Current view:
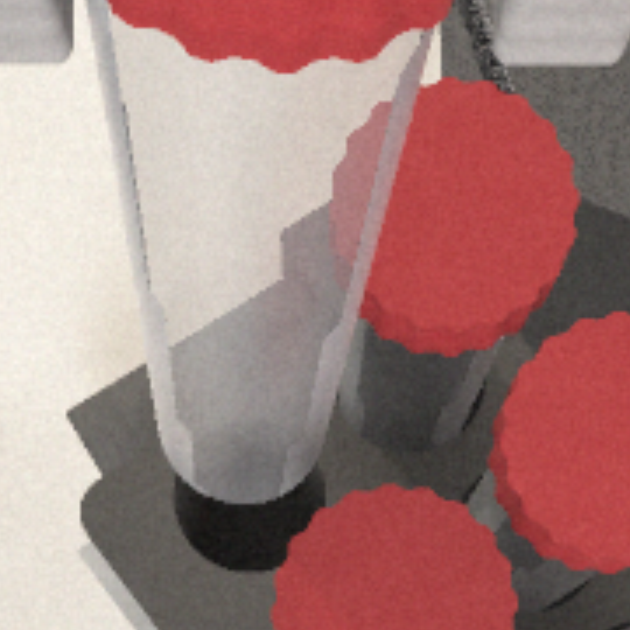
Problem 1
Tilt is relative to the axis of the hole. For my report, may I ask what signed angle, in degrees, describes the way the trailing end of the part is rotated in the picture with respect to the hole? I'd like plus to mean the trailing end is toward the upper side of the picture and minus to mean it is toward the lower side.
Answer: +3°
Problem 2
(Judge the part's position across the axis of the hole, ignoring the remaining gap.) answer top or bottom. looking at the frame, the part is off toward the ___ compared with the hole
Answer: top
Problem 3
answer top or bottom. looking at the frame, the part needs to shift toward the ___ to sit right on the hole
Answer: bottom
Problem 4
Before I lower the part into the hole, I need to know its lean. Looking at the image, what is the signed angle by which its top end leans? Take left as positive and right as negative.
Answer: -5°
